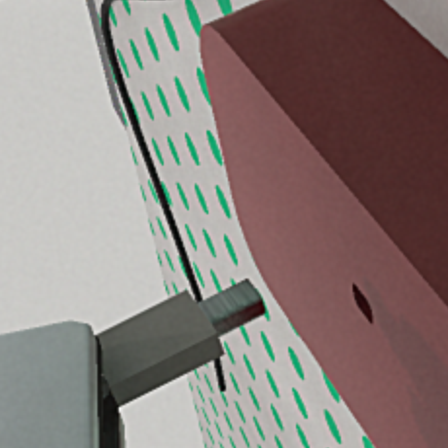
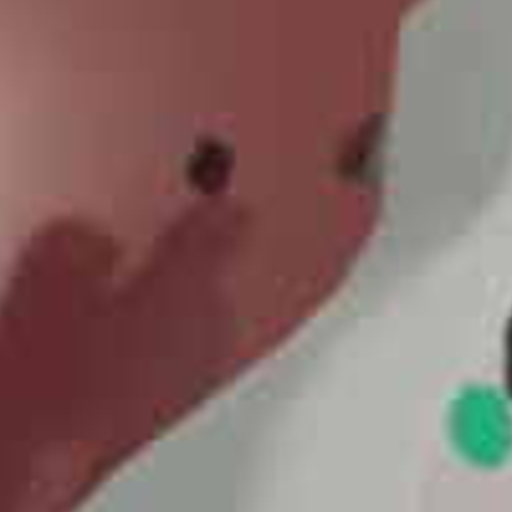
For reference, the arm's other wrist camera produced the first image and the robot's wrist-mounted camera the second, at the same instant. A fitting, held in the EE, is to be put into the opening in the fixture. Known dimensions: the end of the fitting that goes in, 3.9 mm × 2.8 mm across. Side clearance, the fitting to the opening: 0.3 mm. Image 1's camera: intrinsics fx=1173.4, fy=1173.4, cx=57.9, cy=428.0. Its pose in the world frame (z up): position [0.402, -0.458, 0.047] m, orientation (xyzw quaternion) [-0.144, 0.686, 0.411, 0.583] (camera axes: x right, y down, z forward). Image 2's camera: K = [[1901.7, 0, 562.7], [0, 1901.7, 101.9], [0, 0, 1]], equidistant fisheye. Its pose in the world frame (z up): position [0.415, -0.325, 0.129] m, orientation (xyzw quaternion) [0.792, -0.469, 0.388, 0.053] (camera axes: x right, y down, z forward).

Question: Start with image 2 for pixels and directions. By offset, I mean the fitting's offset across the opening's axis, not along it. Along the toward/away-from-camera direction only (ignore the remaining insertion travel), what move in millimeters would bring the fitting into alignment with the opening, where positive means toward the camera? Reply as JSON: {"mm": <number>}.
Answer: {"mm": 4.4}

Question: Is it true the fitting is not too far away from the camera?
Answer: No

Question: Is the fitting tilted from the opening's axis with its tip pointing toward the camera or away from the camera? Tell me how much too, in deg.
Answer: 3 deg away
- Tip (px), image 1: [256, 295]
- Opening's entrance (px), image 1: [362, 303]
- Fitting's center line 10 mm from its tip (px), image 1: [165, 341]
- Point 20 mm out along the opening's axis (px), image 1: [179, 382]
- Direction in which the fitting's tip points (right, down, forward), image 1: [0.89, -0.45, -0.02]
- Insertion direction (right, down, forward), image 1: [0.92, -0.40, -0.02]
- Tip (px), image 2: [354, 157]
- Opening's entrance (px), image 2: [210, 166]
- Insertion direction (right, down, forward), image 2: [-0.66, 0.28, 0.69]
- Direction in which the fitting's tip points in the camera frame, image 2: [-0.63, 0.27, 0.73]
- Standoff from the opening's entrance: 10.0 mm
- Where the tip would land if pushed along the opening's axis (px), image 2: [275, 192]
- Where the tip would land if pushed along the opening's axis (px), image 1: [350, 255]

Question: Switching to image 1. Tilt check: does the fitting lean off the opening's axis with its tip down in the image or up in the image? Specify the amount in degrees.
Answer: 3 deg up

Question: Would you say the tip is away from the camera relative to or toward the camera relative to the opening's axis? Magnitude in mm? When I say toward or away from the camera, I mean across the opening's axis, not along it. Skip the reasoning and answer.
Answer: 3.1 mm toward

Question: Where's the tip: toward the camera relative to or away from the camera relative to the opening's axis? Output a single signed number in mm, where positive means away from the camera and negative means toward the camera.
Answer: -3.1
